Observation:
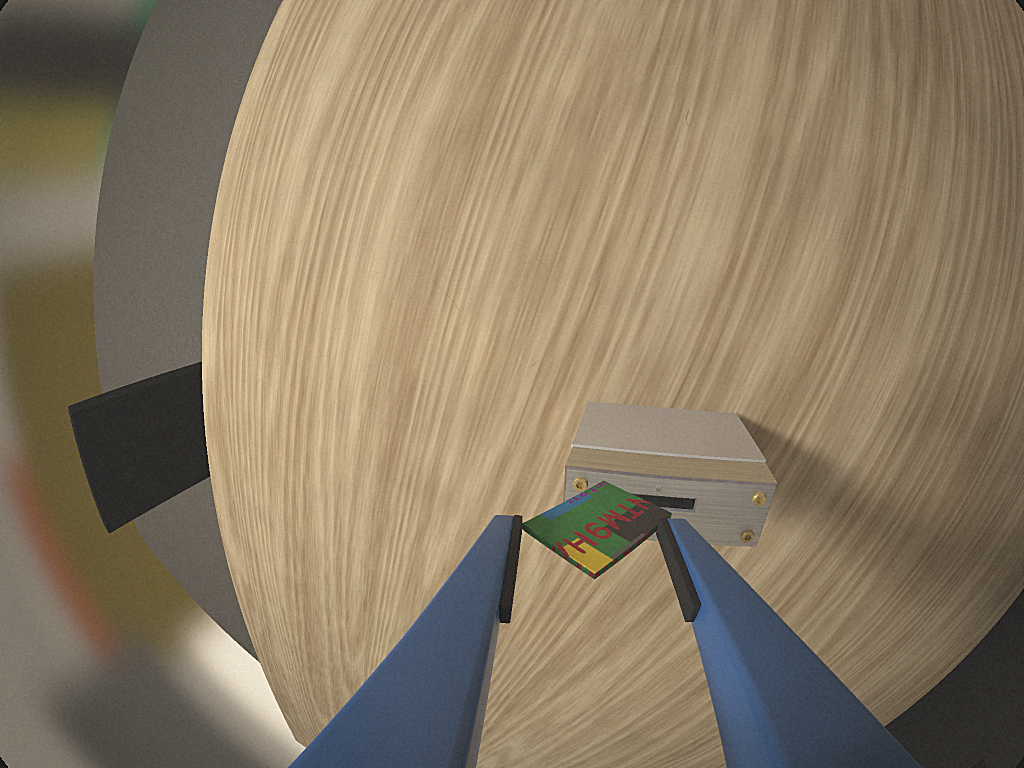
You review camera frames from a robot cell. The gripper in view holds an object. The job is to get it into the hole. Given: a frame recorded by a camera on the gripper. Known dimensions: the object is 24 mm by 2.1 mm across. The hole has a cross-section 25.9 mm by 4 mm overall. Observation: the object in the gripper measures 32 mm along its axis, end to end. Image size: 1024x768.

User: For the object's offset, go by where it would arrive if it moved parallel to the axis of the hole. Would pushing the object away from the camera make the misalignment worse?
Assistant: No

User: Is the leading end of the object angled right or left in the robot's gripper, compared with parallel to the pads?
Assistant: Right

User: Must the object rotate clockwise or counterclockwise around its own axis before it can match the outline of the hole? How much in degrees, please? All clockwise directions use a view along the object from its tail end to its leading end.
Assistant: Counterclockwise, 1°

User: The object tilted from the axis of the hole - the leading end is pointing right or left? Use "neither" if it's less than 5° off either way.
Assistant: Right

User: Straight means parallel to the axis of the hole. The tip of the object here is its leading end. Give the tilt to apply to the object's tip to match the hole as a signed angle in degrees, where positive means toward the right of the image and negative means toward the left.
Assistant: -33°

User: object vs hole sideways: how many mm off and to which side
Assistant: 6 mm, left

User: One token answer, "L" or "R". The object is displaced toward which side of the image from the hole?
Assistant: L
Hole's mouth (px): [656, 502]
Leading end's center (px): [636, 498]
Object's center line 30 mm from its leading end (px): [561, 546]
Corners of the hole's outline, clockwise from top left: [617, 493], [695, 500], [693, 510], [616, 503]
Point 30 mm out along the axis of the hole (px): [657, 563]
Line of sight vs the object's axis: 43°
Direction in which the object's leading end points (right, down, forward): [0.78, -0.18, 0.60]
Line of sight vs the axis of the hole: 32°
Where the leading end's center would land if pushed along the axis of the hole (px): [636, 475]
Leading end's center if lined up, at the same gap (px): [656, 527]
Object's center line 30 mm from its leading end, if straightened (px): [631, 569]
